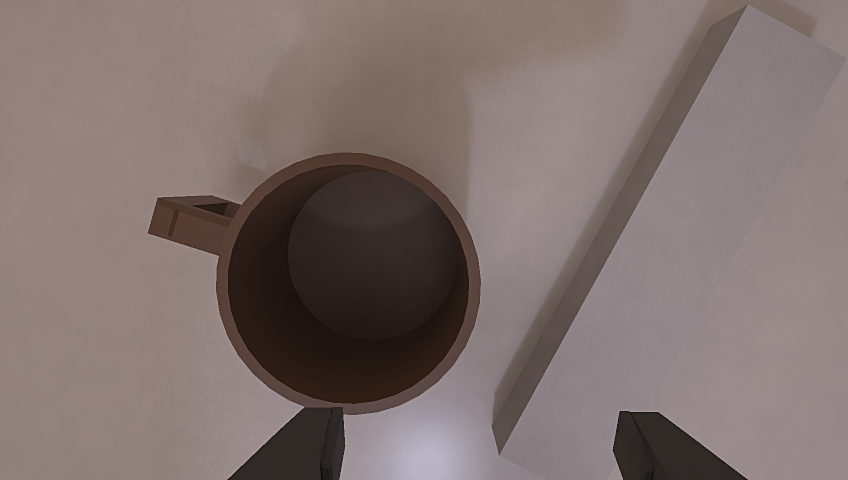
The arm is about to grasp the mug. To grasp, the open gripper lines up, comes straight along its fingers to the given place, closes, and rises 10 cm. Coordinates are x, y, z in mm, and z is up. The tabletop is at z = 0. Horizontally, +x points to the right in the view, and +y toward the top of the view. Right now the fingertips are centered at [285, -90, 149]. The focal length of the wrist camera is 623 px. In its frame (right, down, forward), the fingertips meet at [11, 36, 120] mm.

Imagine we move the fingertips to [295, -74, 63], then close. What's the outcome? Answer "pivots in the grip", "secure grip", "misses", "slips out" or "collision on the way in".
secure grip

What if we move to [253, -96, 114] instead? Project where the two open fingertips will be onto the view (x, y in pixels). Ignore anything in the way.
[234, 395] and [442, 398]

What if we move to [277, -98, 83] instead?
[346, 365] and [520, 367]

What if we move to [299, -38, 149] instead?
[414, 153] and [696, 156]

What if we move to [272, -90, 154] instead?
[270, 436] and [552, 440]

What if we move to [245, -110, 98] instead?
[226, 423] and [413, 425]
